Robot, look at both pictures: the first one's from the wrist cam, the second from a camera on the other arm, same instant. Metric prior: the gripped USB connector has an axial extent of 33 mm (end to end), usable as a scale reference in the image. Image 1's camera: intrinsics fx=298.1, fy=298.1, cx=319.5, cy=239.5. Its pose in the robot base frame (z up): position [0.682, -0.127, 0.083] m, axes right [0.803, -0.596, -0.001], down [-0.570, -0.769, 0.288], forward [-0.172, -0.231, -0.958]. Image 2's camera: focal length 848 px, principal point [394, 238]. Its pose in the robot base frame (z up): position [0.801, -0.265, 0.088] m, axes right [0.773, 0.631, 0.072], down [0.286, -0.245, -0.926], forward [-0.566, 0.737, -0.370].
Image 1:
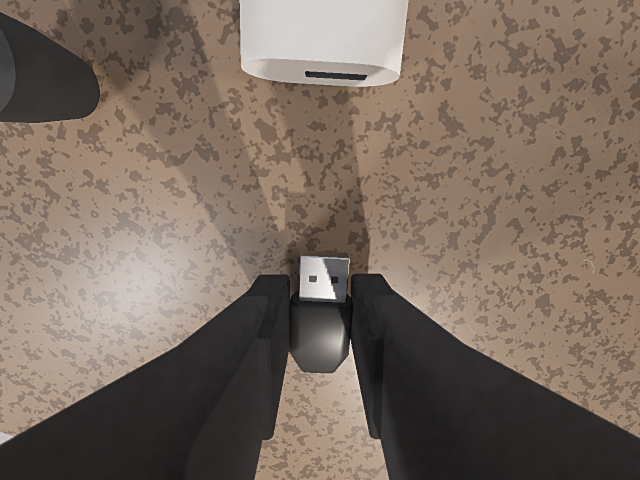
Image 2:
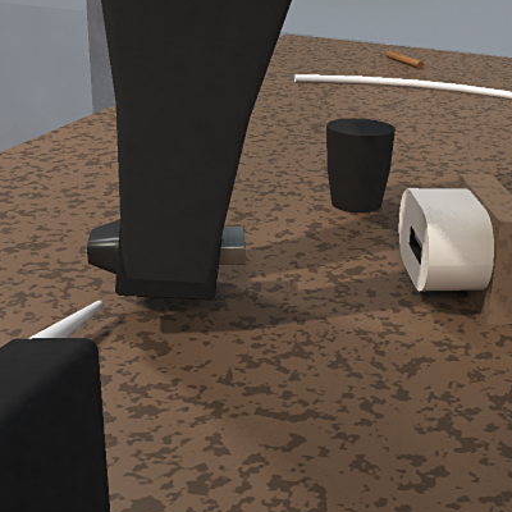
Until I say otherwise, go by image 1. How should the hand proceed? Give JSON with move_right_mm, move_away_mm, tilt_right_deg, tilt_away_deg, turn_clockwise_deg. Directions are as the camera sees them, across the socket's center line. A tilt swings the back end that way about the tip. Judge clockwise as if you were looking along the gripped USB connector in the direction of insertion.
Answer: {"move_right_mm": -0.1, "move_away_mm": 0.3, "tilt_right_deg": 0, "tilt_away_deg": 0, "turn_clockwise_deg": 0}
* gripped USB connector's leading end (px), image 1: [324, 254]
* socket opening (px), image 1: [335, 76]
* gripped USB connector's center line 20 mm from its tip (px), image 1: [320, 325]
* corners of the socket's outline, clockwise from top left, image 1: [304, 70], [368, 74], [364, 80], [305, 77]
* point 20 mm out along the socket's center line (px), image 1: [329, 174]
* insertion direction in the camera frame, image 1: [0.05, -0.96, -0.29]
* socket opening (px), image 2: [415, 245]
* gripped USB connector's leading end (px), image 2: [244, 245]
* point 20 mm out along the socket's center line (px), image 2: [330, 245]
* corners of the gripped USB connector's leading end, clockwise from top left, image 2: [244, 226], [245, 246], [245, 265], [244, 244]
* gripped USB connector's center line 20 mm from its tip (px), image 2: [152, 245]
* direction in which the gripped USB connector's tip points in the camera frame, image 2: [0.98, 0.00, 0.21]
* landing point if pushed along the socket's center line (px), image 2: [415, 244]
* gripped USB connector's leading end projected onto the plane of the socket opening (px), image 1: [336, 75]
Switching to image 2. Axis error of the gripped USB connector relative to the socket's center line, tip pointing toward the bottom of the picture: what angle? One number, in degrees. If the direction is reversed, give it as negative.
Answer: 0.0
